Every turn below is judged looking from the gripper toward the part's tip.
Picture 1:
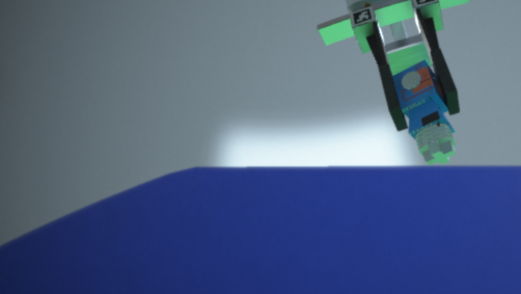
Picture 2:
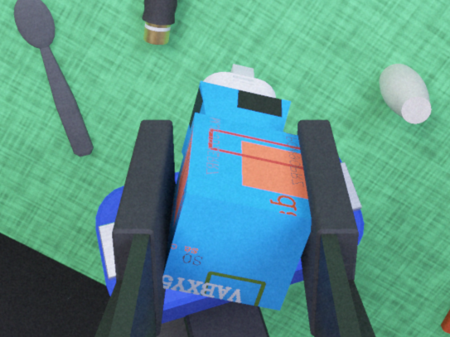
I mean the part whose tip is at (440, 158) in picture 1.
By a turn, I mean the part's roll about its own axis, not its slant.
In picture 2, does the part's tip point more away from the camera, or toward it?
Away
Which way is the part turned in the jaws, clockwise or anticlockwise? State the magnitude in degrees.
14° clockwise
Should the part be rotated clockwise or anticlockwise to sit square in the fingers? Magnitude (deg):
14° anticlockwise
